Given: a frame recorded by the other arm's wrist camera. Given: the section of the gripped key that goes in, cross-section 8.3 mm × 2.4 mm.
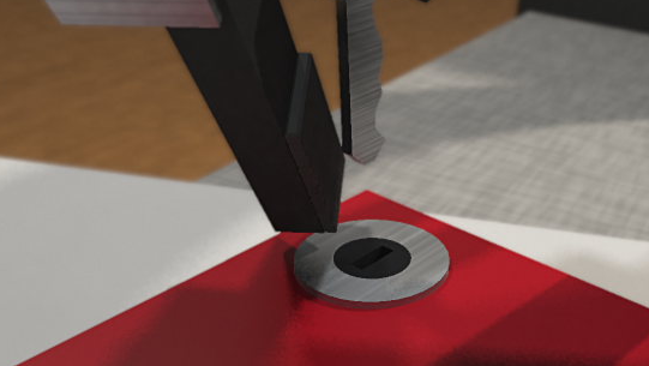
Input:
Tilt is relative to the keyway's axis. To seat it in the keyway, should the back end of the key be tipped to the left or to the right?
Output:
right

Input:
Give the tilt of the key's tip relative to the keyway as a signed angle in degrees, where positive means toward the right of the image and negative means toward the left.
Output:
+2°
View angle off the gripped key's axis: 63°

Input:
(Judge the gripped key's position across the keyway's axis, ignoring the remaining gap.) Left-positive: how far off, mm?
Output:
1 mm

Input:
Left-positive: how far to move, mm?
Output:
-1 mm
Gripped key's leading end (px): (364, 160)

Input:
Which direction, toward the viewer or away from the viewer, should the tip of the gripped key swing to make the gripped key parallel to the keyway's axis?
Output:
Toward

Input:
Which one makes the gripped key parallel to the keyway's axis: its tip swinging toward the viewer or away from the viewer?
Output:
Toward
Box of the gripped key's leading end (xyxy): [354, 156, 374, 165]
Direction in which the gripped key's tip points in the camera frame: [-0.05, 0.86, 0.50]
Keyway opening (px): (372, 257)
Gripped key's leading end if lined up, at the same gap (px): (372, 160)
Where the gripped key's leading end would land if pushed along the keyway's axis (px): (365, 257)
